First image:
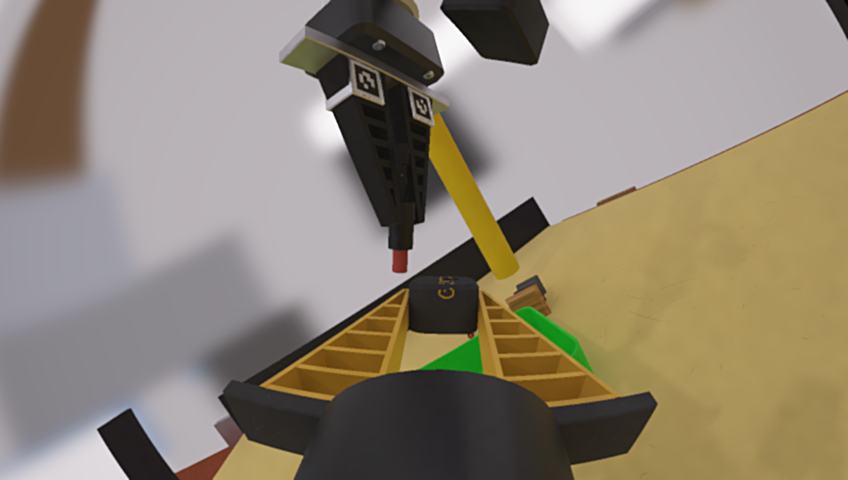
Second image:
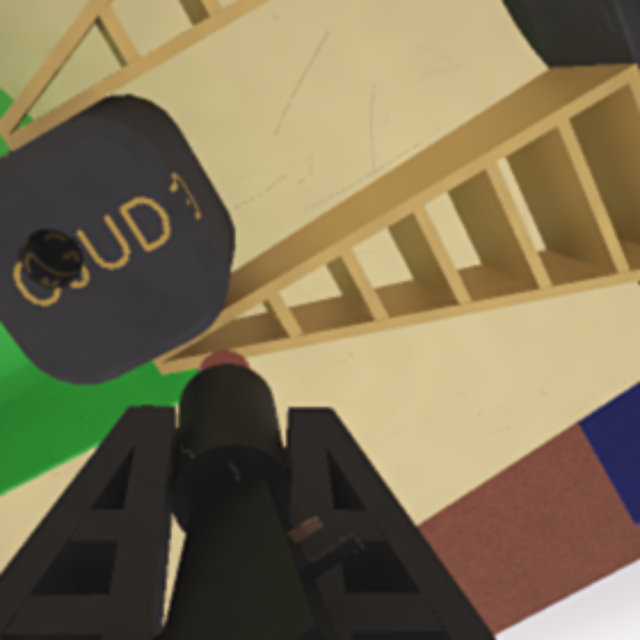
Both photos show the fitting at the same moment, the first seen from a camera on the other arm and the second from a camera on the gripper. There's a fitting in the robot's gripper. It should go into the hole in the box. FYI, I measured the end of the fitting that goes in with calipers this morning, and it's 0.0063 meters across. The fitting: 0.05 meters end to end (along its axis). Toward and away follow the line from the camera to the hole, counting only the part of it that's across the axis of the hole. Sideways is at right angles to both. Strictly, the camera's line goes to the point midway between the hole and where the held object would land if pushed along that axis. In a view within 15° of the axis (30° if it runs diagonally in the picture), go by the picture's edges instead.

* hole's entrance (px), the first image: (449, 279)
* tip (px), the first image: (399, 271)
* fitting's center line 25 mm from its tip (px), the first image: (401, 209)
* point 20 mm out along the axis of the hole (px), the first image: (450, 233)
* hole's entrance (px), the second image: (51, 260)
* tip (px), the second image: (224, 374)
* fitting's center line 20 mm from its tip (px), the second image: (229, 454)
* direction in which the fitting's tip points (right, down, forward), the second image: [-0.10, -0.28, 0.95]
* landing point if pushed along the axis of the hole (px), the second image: (227, 358)
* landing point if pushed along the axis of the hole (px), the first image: (399, 281)

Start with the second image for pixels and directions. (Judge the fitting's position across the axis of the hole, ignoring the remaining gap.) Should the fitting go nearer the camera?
Yes

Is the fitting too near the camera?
No

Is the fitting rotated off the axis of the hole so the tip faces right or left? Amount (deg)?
3° left

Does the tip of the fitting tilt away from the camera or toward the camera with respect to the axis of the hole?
away

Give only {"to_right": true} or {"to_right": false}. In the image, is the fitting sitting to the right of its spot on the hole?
{"to_right": true}
